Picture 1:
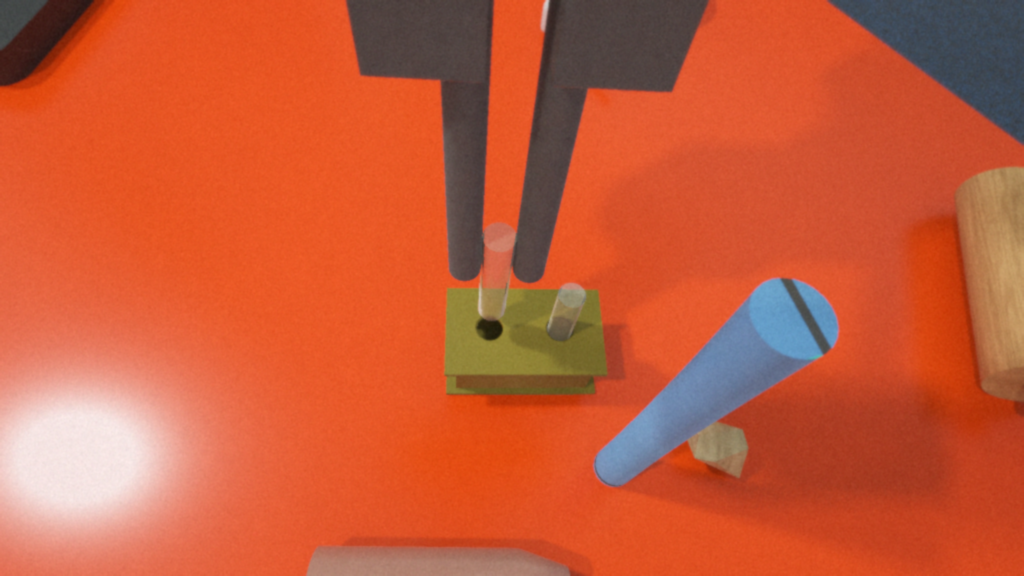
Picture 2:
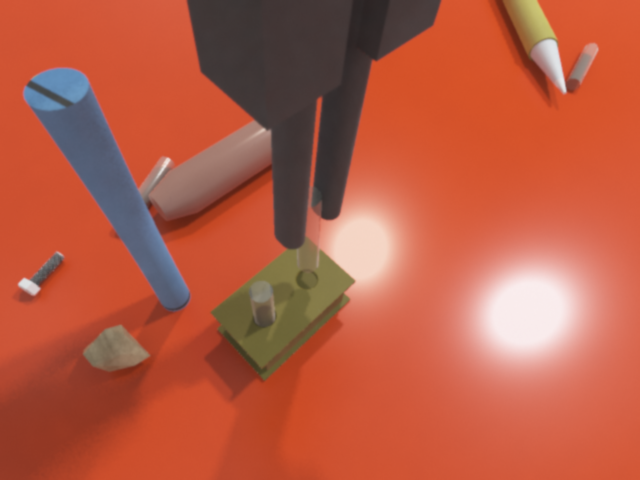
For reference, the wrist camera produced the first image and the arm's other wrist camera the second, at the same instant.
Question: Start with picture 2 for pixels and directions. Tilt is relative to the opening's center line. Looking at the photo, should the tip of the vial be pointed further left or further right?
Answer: It should be pointed further left.

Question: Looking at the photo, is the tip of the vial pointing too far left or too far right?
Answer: It's pointing too far right.

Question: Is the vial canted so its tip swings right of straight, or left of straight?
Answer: Right
